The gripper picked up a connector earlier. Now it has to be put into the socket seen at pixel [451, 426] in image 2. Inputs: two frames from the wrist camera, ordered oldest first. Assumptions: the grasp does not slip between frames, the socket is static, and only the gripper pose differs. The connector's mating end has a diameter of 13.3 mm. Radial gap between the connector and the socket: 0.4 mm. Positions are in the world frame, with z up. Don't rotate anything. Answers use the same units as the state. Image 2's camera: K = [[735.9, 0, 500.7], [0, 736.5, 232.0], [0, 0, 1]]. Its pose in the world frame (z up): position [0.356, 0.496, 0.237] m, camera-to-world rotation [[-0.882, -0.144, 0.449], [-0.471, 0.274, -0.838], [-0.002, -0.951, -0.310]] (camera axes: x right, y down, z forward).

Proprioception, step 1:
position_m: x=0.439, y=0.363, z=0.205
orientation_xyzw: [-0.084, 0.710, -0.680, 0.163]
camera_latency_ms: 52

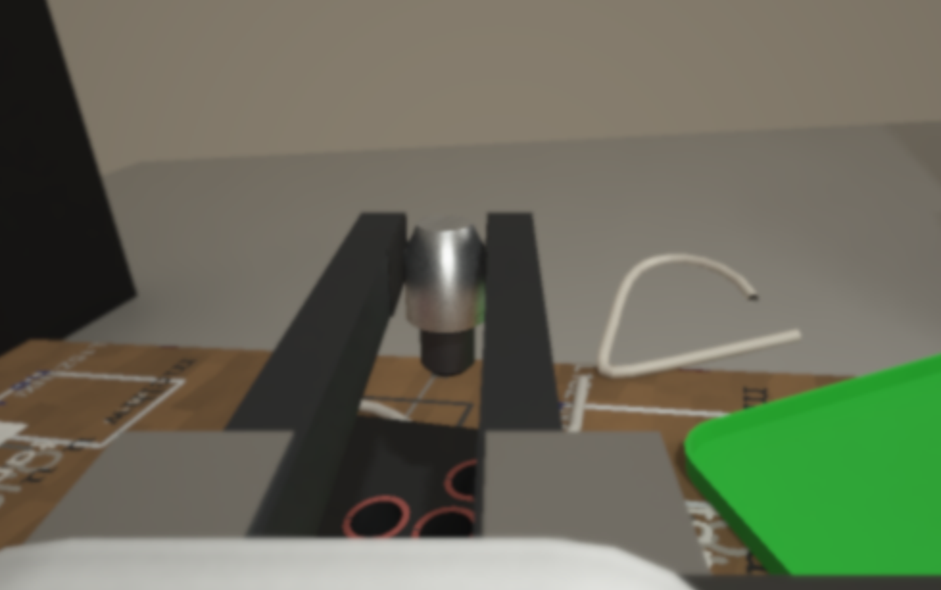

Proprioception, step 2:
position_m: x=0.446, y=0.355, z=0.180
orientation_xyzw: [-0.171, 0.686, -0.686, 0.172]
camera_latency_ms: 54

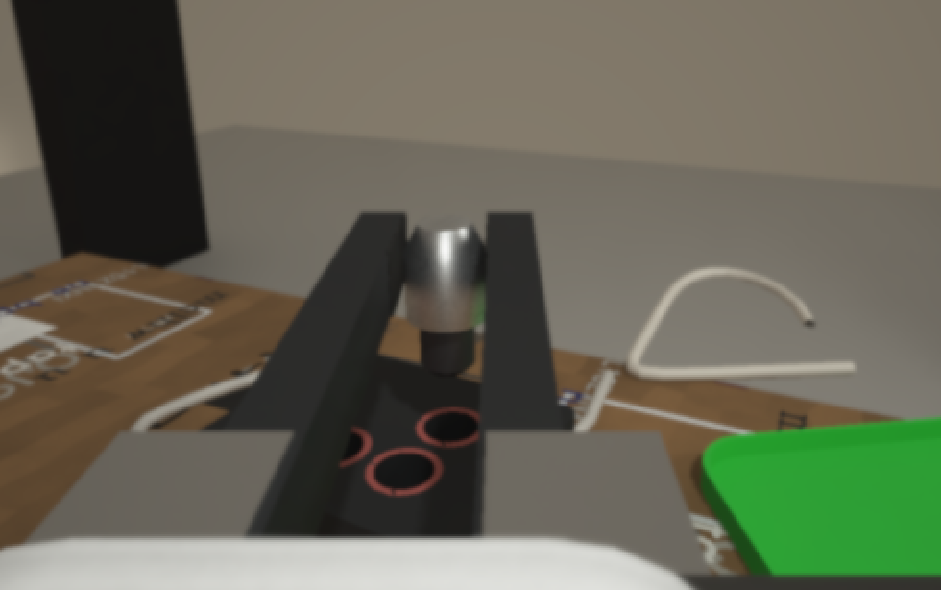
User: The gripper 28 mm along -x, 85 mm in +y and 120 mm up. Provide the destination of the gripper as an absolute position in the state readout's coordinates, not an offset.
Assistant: x=0.418, y=0.440, z=0.300

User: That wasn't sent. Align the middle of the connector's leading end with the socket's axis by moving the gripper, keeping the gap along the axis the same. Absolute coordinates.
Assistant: x=0.446, y=0.355, z=0.180
